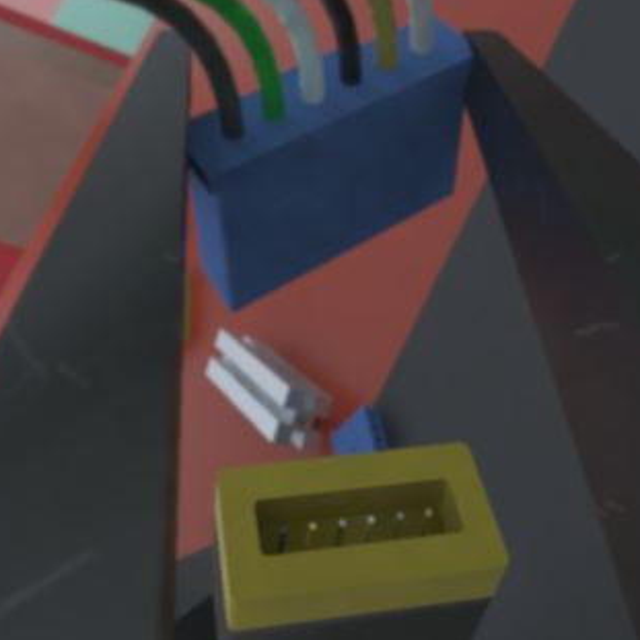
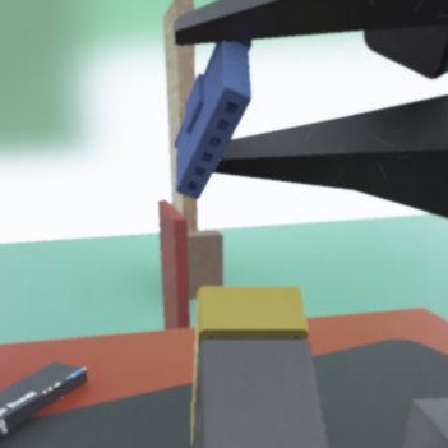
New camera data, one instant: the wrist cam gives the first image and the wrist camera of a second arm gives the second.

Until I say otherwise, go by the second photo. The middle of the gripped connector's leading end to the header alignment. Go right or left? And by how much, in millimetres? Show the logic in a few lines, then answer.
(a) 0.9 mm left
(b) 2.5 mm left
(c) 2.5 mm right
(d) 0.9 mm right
Leading end at (210, 149), header at (237, 362)
Gap along the axis ≈ 55.5 mm
Pushed straight in, it lands at (221, 330)
Its miss has a component of 14.1 px left
Scale that way ≈ 5.55 px/mm
Offset = 14.1 / 5.55 = 2.5 mm
Answer: c
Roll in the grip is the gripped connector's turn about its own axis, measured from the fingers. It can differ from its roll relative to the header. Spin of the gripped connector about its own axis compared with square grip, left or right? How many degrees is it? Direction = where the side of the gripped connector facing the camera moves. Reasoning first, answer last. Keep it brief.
Across its leading end, its midline runs from (197, 144) to (223, 154)
Square in the fingers, that would run from (196, 151) to (225, 148)
So it's rolled about 28° right
Answer: right, 28°
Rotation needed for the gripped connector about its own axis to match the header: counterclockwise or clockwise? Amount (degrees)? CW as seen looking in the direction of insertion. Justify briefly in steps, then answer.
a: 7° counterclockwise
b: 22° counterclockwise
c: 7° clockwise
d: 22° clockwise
Across its leading end, its midline runs from (197, 144) to (223, 154)
Matched to the header, that would run from (196, 149) to (225, 149)
So it's rolled about 22° counterclockwise
Answer: d
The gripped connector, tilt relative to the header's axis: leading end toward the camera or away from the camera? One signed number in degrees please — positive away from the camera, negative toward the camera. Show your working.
Leading end at (210, 149)
10 mm back along its center line: (210, 121)
If it were straight, that would be at (209, 126)
The difference has a component of 4.5 px toward the camera
At about 4.27 px/mm, that's 4.5 / 4.27 = 1.1 mm
Its back end leans asin(1.1 / 10) = 6° that way, so its leading end points away from the camera
Answer: 6
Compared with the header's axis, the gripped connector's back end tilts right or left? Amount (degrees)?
right, 2°
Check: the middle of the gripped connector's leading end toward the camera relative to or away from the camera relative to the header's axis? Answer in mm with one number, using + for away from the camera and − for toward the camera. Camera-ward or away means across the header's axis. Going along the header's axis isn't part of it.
-9.2
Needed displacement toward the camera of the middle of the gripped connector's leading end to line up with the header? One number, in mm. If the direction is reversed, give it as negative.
-9.2
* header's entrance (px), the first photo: (358, 515)
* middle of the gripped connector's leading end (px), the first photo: (332, 229)
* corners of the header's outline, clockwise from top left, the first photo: (253, 500), (447, 477), (465, 531), (261, 557)
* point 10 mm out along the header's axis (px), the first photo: (367, 478)
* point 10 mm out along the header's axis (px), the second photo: (234, 323)
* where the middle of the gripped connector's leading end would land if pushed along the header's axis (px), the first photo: (291, 494)
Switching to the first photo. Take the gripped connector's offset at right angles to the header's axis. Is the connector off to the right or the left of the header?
It's off to the left.
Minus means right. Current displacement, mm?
9.5 mm
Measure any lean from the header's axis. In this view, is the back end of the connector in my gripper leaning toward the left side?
Yes
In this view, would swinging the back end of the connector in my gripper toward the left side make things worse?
Yes
